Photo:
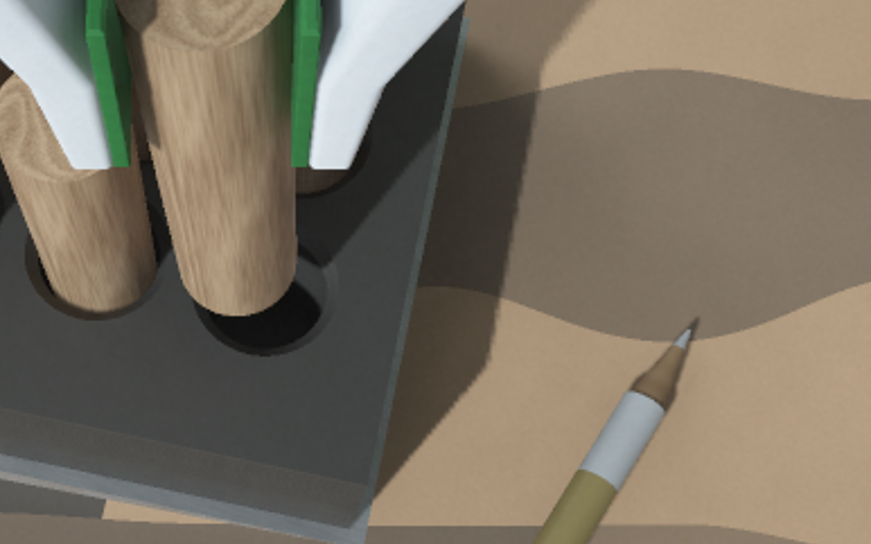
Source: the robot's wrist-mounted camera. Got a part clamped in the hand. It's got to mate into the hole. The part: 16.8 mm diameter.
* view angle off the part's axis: 24 deg
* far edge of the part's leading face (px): (238, 206)
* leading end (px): (237, 260)
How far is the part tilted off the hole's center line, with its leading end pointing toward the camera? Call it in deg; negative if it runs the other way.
0
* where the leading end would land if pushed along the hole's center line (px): (237, 285)
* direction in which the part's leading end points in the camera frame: [0.04, 0.23, 0.97]
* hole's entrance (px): (265, 286)
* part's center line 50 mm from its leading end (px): (213, 67)
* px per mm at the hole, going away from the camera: 6.3
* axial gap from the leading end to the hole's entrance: 9.4 mm
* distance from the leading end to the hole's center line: 4.1 mm
